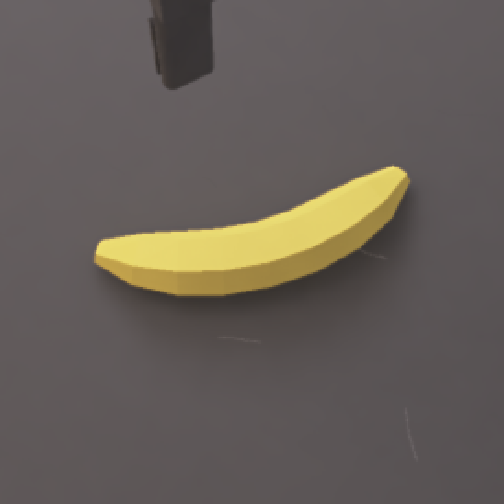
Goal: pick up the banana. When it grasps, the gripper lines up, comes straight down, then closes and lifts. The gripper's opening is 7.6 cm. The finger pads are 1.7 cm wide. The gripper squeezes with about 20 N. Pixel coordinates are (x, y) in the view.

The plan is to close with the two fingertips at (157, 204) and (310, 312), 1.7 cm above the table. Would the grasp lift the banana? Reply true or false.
false
